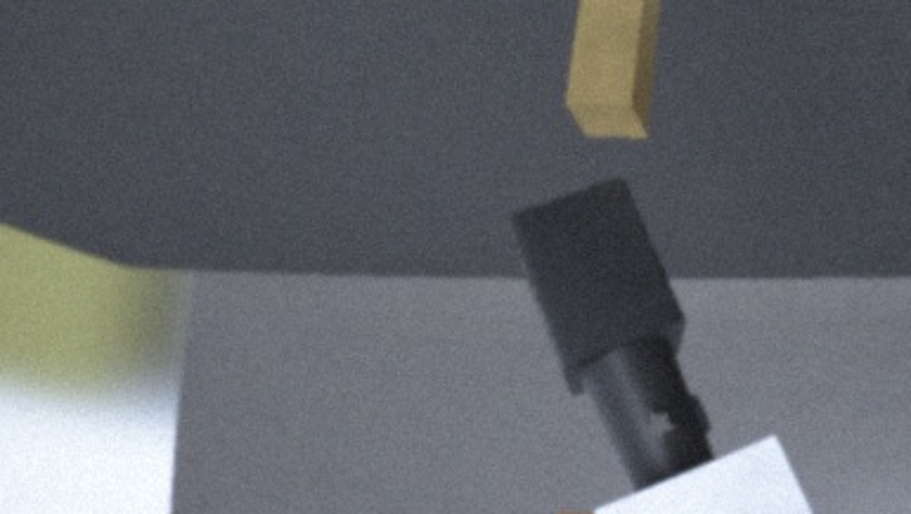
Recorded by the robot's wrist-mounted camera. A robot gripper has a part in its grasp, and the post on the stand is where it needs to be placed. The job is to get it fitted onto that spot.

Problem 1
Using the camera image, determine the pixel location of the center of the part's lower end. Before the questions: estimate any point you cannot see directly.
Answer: [569, 222]
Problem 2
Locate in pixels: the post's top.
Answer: [608, 120]
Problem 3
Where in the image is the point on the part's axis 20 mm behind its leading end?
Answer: [643, 403]
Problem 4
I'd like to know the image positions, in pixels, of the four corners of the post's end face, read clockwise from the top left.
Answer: [566, 103], [631, 103], [647, 136], [587, 136]
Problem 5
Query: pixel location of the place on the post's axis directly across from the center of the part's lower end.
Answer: [599, 200]
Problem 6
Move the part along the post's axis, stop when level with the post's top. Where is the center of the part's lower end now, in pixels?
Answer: [577, 149]
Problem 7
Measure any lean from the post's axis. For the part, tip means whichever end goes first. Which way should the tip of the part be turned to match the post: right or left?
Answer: Right
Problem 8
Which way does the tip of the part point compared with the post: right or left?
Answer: Left
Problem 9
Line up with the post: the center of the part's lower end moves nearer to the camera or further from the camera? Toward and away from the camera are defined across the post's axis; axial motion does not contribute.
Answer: Nearer
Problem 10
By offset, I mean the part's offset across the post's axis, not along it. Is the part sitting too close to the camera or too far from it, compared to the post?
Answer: Too far
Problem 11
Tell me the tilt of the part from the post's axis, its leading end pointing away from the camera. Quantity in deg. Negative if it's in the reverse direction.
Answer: 10
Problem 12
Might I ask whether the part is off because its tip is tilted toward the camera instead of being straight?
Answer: No
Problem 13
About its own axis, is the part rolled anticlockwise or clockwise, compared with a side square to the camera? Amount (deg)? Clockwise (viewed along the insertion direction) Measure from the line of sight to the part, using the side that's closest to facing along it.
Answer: Clockwise, 5°
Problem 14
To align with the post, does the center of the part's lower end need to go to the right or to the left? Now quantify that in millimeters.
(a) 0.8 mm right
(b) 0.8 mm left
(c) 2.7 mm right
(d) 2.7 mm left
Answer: c
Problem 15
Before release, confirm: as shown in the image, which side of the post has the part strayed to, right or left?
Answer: Left
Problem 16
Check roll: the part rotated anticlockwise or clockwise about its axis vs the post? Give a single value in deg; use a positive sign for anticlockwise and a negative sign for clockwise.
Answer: -13
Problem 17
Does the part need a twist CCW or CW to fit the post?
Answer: It needs a 13° twist CCW.
